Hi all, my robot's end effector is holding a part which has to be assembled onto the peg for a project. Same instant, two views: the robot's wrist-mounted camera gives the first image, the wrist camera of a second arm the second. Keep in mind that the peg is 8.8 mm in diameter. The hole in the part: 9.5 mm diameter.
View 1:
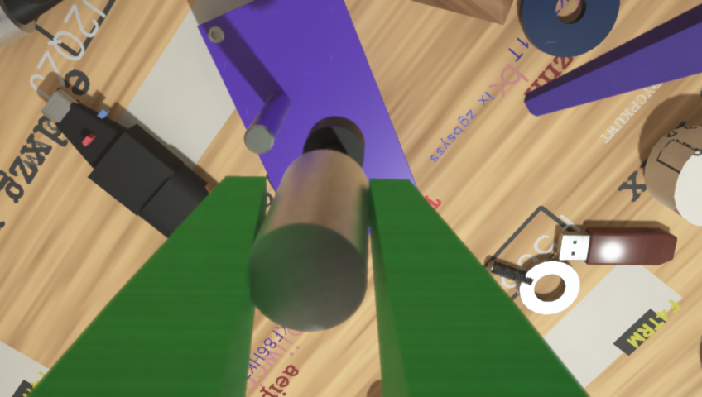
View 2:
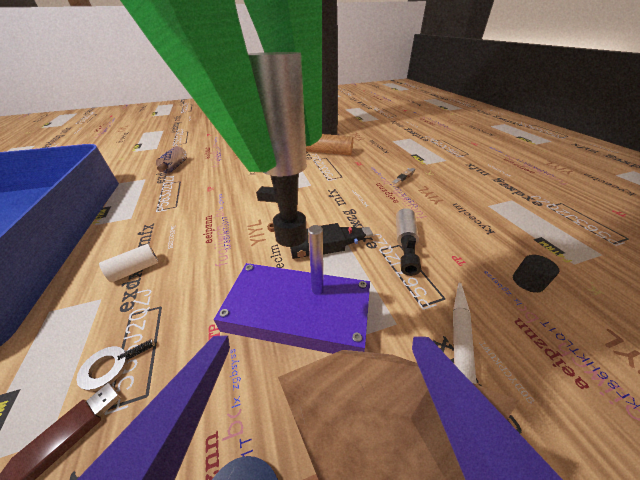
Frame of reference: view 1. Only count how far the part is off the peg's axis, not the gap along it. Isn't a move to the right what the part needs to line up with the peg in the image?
No
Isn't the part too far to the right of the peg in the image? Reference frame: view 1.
Yes
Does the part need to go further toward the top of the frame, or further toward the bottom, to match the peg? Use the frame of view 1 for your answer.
Further toward the bottom
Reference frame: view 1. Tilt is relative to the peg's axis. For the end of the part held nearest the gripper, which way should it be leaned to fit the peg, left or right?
right
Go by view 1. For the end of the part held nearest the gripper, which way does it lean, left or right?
left
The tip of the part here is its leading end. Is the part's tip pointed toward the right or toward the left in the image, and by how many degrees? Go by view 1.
Toward the right, 3°
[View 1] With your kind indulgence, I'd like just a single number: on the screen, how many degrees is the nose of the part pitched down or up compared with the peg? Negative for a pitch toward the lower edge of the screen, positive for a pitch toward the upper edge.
+2°
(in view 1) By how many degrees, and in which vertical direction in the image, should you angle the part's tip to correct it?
2° down
